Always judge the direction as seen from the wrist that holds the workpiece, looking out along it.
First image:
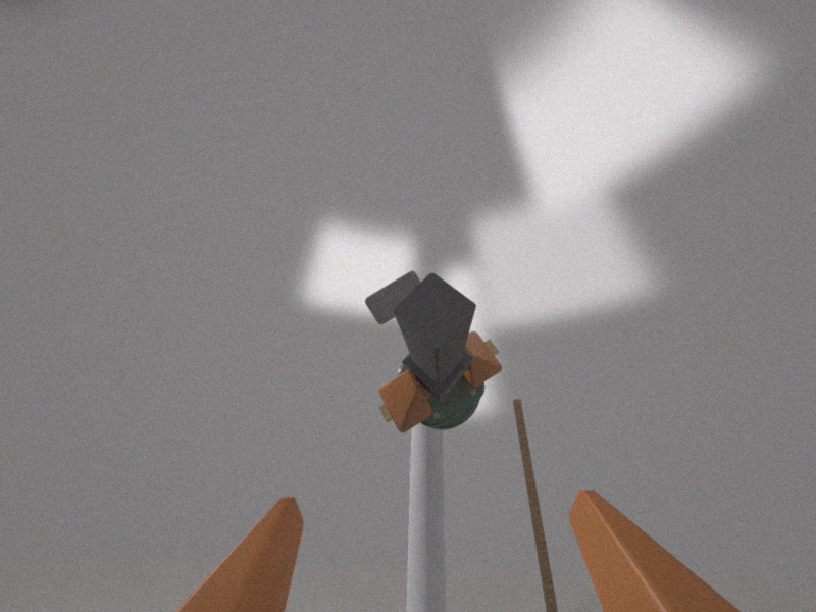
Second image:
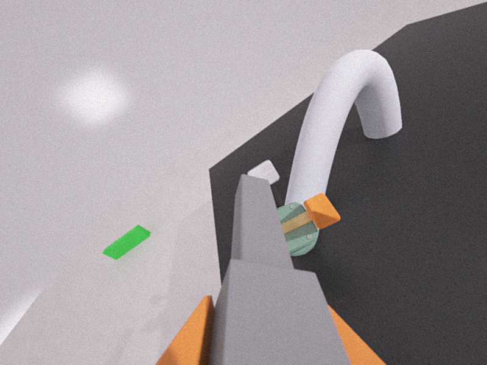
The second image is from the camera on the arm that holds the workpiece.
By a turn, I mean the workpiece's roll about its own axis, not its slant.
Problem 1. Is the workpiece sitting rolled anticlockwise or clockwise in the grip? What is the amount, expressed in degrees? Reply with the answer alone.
Clockwise, 17 deg

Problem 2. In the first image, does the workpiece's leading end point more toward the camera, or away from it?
Toward

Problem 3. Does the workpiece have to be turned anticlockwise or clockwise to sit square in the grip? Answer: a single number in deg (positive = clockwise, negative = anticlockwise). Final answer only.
-17
